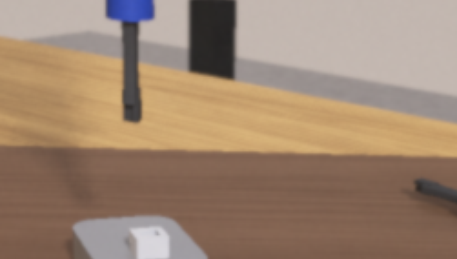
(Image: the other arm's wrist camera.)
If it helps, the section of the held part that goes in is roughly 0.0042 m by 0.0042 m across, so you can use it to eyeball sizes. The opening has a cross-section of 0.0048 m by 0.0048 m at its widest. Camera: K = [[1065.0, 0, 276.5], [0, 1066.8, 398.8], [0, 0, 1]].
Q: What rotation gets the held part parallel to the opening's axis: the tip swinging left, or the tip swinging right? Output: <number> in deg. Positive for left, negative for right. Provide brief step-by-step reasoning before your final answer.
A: Tip at (131, 121)
20 mm back along its center line: (130, 37)
If it were straight, that would be at (130, 37)
The difference has a component of 0.0 px left
At about 4.18 px/mm, that's 0.0 / 4.18 = 0.0 mm
Its top leans asin(0.0 / 20) = 0° that way
Answer: 0
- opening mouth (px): (149, 233)
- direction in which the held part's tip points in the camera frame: [-0.05, 0.89, 0.46]
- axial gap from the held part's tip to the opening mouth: 29.0 mm
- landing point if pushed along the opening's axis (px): (133, 232)
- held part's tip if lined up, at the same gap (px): (148, 121)
